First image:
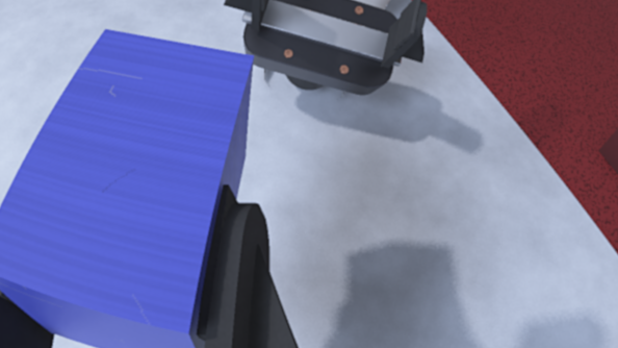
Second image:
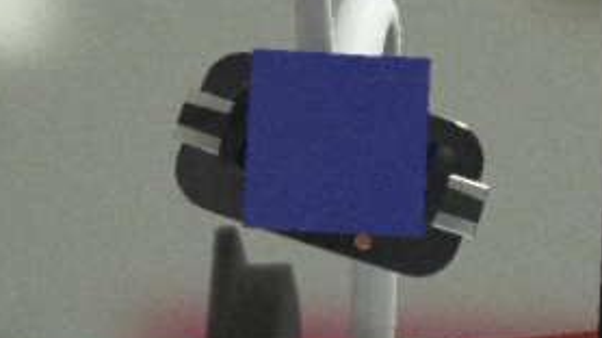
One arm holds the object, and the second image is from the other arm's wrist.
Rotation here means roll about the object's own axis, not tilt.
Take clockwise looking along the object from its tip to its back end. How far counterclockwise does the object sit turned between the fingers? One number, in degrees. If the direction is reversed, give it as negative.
+15.4

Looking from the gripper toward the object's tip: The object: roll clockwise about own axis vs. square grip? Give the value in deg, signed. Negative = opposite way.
+15.4

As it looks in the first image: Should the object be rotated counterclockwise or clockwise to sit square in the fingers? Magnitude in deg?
Counterclockwise, 15.4 degrees
